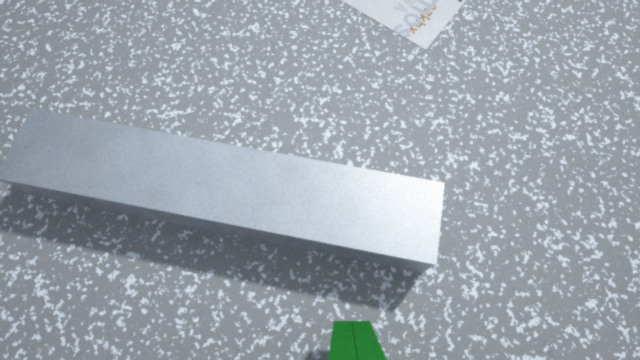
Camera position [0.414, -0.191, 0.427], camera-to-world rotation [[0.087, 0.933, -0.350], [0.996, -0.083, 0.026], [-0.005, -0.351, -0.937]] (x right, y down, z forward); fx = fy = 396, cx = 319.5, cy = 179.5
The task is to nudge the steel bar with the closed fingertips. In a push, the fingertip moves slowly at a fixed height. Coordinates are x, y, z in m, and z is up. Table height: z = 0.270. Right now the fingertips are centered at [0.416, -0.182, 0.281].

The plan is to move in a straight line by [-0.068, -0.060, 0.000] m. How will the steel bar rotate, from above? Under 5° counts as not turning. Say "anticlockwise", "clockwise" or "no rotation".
no rotation

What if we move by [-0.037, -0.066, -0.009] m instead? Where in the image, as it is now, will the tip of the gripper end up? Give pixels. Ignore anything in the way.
[172, 246]
